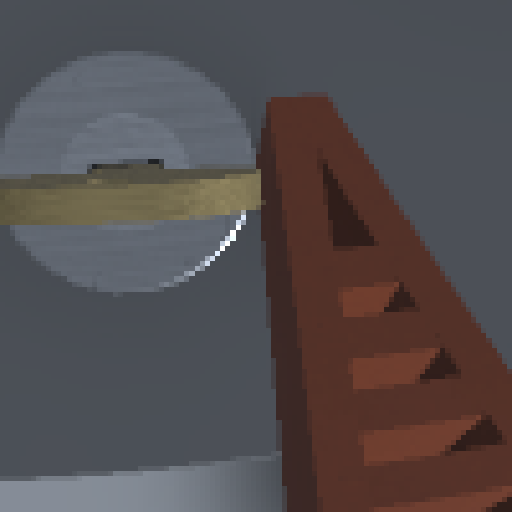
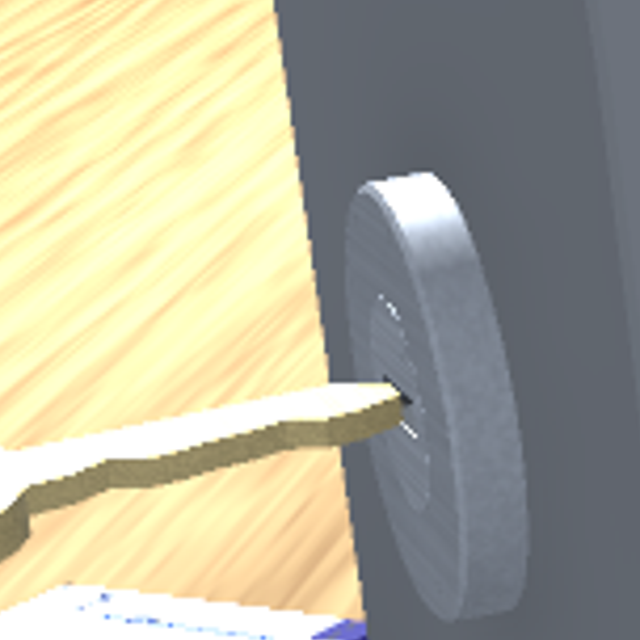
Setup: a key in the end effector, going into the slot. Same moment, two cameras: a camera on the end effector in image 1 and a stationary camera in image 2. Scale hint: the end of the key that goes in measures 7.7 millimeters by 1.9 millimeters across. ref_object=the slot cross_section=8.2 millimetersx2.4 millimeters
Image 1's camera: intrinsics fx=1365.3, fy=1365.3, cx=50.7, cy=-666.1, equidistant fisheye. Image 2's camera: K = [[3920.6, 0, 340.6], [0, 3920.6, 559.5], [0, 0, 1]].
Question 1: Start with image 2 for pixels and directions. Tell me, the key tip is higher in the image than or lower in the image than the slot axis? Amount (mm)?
Higher, 0.1 mm

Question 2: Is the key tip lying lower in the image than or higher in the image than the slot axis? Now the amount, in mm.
Higher, 0.1 mm

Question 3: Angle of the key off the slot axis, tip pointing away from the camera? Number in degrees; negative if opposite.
2

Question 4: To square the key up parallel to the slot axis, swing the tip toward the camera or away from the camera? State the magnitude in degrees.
Toward, 2 deg

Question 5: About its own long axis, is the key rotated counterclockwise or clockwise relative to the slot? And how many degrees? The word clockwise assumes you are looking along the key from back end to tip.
Clockwise, 3 deg
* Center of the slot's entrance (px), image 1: [125, 172]
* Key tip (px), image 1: [124, 173]
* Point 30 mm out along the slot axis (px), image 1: [129, 190]
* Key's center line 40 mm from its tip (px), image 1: [112, 198]
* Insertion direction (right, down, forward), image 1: [0.04, 0.53, 0.85]
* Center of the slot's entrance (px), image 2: [400, 405]
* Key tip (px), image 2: [397, 404]
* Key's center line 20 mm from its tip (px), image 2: [87, 470]
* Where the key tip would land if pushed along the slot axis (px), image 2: [400, 403]
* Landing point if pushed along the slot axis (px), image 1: [124, 173]
